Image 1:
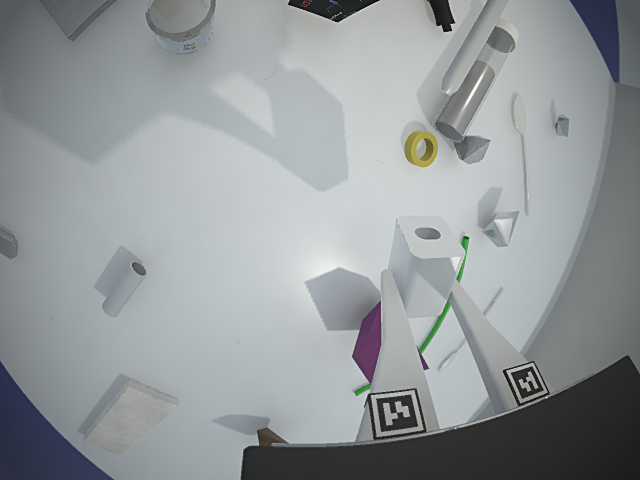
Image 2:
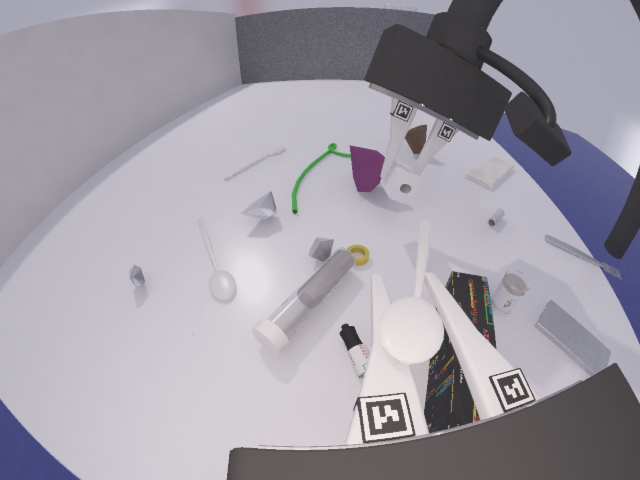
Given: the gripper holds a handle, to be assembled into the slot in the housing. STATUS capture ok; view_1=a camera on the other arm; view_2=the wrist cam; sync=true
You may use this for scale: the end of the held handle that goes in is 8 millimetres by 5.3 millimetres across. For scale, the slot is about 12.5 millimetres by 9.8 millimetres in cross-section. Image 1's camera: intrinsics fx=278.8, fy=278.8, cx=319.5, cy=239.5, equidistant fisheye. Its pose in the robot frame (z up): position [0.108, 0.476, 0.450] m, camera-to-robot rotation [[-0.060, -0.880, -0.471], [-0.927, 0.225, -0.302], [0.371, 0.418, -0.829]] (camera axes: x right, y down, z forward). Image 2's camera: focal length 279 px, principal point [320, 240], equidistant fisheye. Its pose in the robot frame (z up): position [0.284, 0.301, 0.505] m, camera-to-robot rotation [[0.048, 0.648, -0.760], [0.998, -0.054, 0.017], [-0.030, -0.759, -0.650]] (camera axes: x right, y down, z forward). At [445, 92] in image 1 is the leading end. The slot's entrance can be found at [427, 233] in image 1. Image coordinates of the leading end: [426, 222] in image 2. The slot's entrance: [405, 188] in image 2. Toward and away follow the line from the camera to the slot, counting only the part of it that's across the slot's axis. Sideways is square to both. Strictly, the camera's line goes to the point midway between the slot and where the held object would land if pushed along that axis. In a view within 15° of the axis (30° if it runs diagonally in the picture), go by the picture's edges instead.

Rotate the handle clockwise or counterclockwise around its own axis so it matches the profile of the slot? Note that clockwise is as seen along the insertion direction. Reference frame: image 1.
Clockwise

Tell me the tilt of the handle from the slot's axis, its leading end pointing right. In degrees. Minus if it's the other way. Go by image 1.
-23

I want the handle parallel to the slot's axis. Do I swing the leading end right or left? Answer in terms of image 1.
Right

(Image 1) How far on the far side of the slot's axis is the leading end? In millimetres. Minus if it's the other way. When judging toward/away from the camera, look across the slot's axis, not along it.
4

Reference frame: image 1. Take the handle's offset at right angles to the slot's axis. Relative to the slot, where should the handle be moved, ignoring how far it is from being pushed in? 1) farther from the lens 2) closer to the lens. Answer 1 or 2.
2

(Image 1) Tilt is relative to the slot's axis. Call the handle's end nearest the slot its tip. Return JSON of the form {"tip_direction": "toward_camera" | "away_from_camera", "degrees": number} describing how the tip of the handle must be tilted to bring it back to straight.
{"tip_direction": "away_from_camera", "degrees": 12}

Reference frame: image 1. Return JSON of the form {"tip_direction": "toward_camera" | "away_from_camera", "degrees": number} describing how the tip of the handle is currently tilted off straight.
{"tip_direction": "toward_camera", "degrees": 12}
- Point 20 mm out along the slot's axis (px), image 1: [436, 193]
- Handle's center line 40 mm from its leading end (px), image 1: [489, 15]
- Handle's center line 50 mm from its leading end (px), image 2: [423, 246]
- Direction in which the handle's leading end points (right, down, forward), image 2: [0.38, -0.37, 0.85]
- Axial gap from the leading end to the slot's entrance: 61 mm
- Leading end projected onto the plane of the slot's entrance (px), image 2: [404, 193]
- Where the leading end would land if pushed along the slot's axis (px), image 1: [423, 227]

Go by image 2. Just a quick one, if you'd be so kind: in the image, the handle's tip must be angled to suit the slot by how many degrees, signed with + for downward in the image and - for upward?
-8°

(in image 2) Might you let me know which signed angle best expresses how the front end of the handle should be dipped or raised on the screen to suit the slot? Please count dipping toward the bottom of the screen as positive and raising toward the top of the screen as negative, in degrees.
-8°
